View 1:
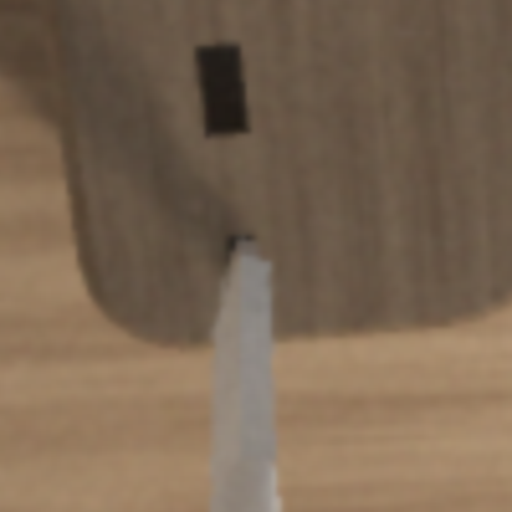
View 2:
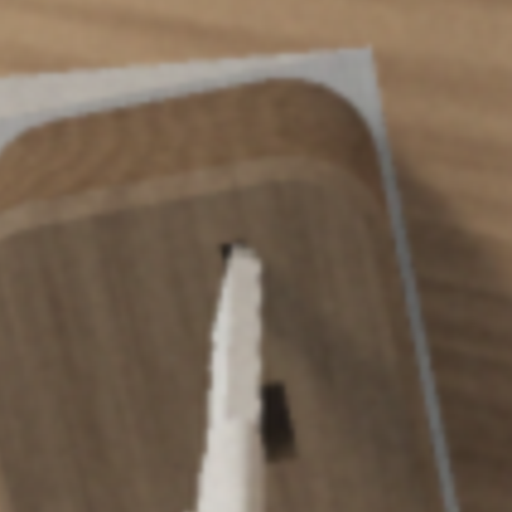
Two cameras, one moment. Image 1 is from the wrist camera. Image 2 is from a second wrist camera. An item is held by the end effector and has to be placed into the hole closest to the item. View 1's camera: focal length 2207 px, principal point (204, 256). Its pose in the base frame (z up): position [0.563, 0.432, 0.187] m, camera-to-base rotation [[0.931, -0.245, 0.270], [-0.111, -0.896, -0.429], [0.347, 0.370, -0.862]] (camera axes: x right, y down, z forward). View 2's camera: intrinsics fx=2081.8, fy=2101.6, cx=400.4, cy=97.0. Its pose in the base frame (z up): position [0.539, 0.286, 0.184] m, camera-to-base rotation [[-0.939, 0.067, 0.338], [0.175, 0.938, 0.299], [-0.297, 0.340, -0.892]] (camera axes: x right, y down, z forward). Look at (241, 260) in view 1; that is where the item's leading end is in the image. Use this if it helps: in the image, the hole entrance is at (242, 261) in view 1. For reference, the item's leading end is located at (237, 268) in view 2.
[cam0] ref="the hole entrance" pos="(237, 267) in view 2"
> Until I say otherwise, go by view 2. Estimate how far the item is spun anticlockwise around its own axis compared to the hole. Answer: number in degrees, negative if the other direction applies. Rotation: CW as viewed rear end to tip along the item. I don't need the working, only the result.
-23.8
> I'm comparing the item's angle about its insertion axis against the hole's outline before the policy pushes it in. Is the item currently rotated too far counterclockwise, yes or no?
No.
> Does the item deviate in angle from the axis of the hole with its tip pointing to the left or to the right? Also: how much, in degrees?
0.0°
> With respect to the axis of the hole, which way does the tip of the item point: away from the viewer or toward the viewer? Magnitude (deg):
0.0°
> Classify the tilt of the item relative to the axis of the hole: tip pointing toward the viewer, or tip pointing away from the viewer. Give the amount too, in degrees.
0.0°
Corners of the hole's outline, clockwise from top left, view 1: (226, 237), (252, 234), (257, 284), (232, 286)
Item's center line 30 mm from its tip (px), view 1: (242, 443)
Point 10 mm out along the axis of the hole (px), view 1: (242, 315)
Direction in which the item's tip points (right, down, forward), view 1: [0.01, -0.43, 0.90]
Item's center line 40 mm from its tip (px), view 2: (230, 481)
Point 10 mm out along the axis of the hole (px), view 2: (235, 311)
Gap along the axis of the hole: 0.2 mm
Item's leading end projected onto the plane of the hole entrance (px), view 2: (238, 267)
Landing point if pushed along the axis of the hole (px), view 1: (241, 260)
